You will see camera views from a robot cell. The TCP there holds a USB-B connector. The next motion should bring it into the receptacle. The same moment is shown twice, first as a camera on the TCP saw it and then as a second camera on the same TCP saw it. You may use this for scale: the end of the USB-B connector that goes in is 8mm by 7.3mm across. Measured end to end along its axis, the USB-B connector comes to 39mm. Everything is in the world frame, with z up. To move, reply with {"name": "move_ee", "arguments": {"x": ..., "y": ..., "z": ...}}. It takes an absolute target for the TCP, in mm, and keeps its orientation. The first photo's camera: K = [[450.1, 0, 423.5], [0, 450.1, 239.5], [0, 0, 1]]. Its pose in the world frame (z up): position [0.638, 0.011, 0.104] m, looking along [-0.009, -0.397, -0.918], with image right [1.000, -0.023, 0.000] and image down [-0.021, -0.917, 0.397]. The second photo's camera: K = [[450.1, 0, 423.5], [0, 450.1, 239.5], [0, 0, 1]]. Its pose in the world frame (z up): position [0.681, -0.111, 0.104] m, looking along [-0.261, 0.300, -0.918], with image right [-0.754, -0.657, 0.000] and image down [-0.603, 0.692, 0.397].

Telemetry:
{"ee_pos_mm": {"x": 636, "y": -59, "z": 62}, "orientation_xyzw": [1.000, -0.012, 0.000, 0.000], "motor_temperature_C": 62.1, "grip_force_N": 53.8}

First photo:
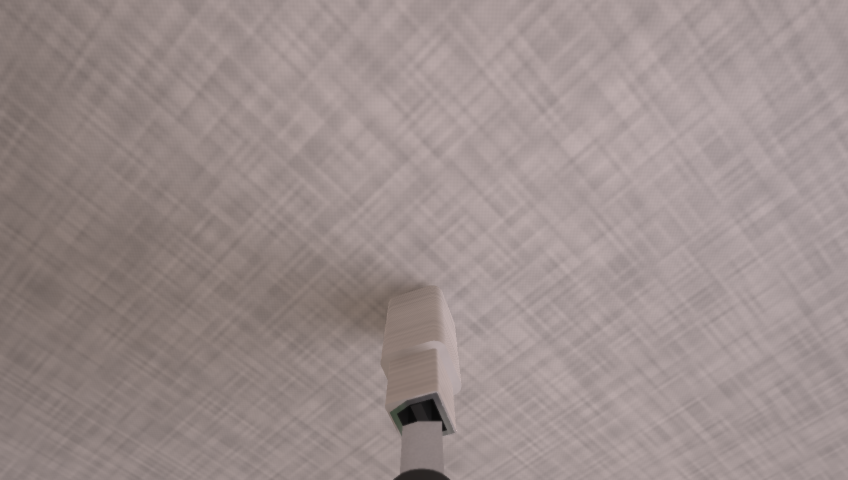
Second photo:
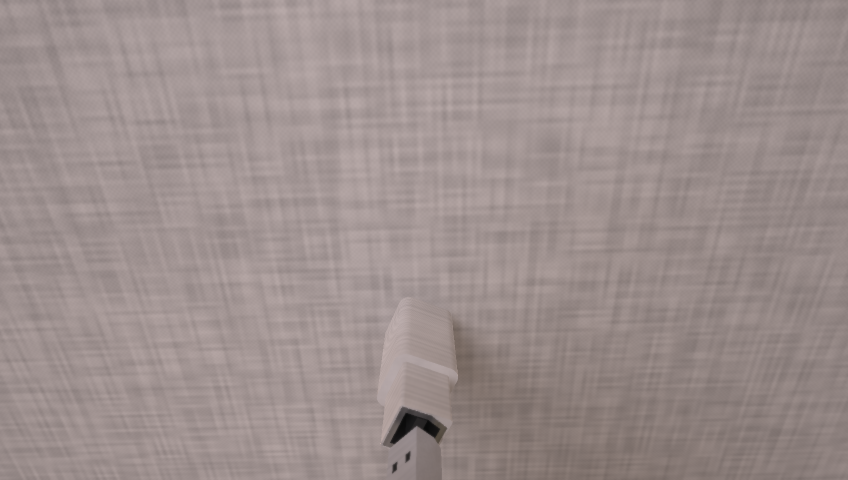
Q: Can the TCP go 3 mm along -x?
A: {"name": "move_ee", "arguments": {"x": 633, "y": -59, "z": 62}}

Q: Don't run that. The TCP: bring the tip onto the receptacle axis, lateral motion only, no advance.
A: {"name": "move_ee", "arguments": {"x": 636, "y": -58, "z": 62}}
